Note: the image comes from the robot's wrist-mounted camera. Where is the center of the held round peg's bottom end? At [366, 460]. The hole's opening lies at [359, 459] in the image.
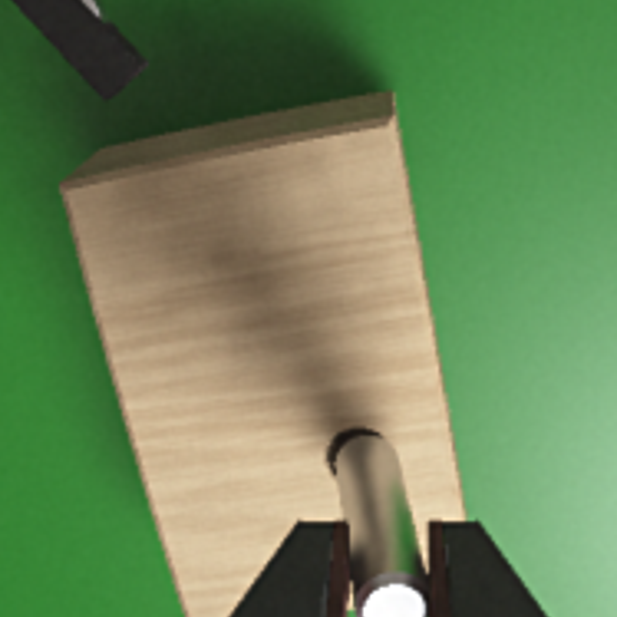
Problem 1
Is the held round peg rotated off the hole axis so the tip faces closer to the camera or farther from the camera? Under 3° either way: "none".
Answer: none
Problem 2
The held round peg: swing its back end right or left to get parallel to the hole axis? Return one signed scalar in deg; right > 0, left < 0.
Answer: -6
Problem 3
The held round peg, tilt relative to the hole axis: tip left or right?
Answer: left
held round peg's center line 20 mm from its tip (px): [376, 515]
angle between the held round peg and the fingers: 6°
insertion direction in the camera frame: [0.00, -0.45, 0.90]
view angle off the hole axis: 26°
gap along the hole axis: 0.6 mm
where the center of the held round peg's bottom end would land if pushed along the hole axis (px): [366, 459]
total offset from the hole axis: 1.3 mm
